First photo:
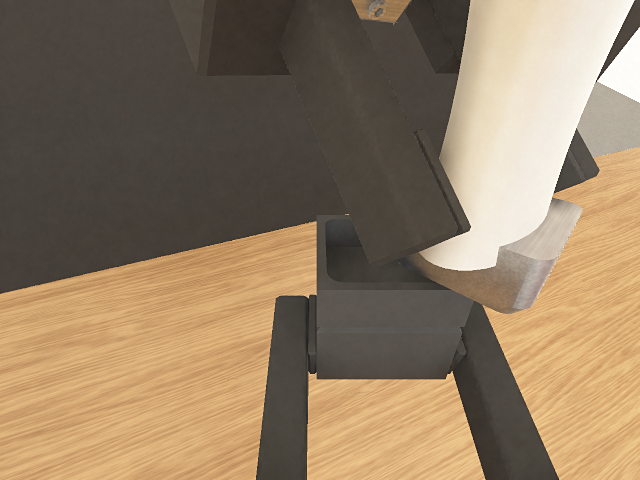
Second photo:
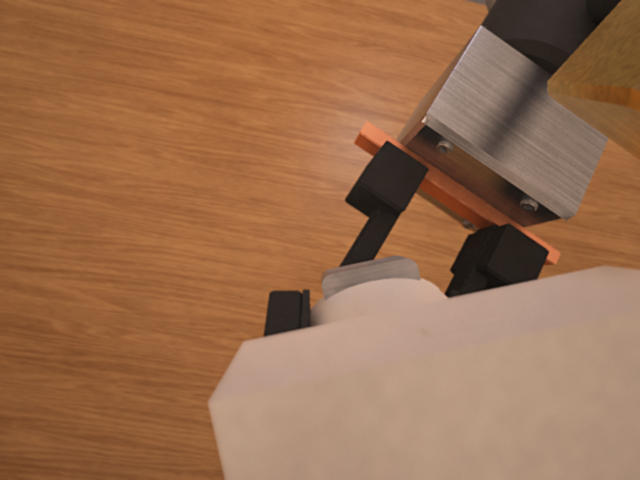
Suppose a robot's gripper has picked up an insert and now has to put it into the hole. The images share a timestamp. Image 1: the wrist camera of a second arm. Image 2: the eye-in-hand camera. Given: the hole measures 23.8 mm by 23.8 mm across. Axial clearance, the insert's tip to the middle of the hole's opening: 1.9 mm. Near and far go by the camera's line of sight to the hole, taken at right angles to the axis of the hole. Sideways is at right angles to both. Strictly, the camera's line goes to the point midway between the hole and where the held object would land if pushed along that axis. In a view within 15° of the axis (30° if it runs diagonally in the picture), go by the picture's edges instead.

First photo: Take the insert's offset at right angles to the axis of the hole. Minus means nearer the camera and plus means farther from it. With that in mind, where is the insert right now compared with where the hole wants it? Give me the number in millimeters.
-1.6 mm

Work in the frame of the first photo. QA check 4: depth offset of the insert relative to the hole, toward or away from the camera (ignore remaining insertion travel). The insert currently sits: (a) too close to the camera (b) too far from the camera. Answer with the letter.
a

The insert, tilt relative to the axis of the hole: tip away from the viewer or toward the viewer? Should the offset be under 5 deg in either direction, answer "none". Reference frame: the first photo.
none

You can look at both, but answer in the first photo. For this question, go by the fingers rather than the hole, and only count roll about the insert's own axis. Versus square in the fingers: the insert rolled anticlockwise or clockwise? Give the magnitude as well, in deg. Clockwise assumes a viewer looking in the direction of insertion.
Anticlockwise, 12 deg

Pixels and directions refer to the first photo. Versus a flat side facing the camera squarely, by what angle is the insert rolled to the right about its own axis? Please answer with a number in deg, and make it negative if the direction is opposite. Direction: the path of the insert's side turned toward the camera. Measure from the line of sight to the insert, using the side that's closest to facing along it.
-13

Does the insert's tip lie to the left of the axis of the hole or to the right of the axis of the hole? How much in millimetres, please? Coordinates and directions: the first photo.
Right, 16.4 mm

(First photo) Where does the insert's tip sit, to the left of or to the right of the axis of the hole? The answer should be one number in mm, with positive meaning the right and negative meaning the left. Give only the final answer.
16.4

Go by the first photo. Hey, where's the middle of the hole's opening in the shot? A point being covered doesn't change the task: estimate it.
[382, 245]

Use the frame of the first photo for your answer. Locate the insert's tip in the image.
[469, 260]

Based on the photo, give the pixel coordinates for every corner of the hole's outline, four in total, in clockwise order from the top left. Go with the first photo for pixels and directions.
[324, 218], [422, 218], [461, 282], [327, 282]

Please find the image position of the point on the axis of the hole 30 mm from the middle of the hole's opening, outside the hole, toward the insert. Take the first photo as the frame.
[403, 87]

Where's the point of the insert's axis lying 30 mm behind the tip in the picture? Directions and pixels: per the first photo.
[527, 78]

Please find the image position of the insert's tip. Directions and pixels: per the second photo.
[368, 302]

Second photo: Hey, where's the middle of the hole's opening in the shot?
[394, 352]

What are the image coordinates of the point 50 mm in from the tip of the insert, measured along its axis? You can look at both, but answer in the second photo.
[453, 411]

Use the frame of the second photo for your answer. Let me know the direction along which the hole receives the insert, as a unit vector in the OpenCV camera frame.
[-0.02, -0.03, 1.00]

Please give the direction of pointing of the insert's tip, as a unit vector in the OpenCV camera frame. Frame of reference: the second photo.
[-0.02, -0.03, 1.00]

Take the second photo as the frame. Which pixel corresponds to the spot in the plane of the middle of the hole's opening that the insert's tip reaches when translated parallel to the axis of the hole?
[367, 301]

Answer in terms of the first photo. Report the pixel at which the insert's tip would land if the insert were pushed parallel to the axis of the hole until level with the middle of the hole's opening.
[466, 268]

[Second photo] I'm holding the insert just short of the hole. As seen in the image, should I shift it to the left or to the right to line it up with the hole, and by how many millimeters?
To the right, 7.8 mm

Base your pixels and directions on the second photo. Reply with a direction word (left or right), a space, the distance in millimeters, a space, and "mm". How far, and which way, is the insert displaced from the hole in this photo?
left 7.8 mm
